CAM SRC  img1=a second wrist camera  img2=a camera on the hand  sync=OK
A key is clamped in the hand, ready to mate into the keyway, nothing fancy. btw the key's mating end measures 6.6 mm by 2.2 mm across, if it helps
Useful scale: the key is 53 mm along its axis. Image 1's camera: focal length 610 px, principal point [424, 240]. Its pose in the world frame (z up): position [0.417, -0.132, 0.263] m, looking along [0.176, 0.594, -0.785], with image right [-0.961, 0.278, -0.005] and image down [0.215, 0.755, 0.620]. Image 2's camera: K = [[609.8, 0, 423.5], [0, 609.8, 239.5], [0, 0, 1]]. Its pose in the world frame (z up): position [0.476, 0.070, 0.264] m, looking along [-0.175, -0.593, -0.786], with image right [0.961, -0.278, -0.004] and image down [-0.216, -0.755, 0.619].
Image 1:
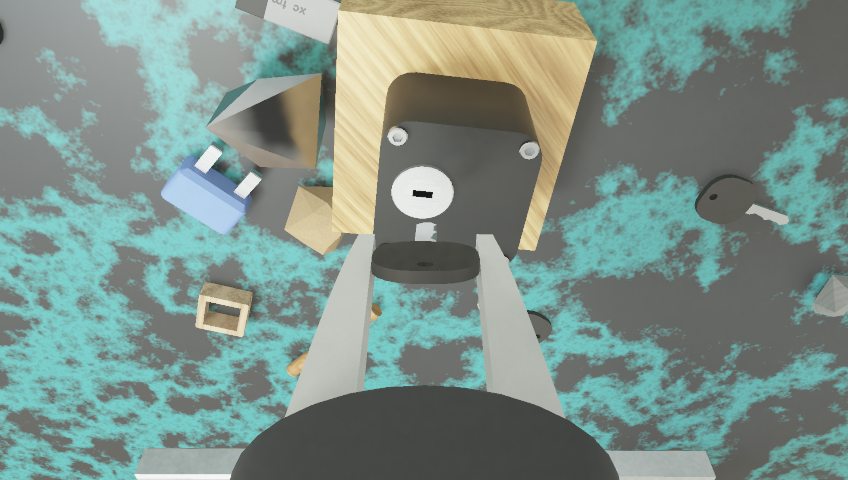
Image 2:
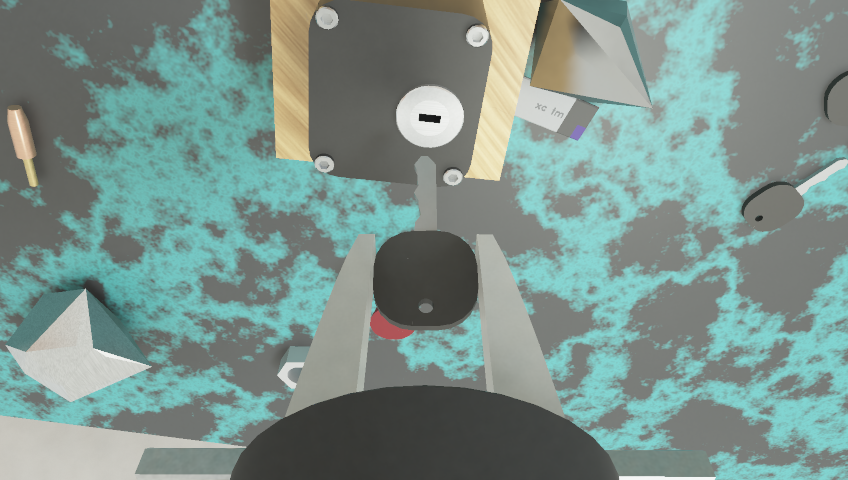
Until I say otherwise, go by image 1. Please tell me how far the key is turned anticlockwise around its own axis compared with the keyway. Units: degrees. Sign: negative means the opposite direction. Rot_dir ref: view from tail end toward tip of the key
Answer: 7
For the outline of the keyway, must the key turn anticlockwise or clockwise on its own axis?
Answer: clockwise
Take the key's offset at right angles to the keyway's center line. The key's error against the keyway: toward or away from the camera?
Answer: Toward
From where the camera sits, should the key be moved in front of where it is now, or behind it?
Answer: behind
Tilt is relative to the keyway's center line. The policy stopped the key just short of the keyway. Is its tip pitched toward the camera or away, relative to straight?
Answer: Its tip is pitched away from the camera.
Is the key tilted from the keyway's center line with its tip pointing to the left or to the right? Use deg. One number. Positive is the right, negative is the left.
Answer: 1
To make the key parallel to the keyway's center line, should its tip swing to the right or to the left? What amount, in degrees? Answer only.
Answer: 1° left
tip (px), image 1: [427, 225]
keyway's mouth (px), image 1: [422, 194]
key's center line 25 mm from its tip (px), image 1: [426, 246]
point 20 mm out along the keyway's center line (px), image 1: [422, 228]
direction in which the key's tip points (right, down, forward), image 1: [0.02, -0.25, 0.97]
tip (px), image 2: [424, 158]
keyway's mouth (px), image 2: [429, 118]
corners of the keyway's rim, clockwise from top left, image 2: [419, 113], [441, 115], [440, 123], [418, 121]
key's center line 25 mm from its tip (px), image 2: [425, 232]
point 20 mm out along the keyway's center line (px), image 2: [429, 149]
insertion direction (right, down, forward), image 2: [0.00, -0.62, 0.79]
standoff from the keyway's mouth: 21.3 mm
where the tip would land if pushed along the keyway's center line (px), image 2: [424, 124]
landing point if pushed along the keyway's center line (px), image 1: [427, 188]
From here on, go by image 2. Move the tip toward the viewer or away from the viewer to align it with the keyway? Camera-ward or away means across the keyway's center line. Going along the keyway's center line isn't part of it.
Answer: toward
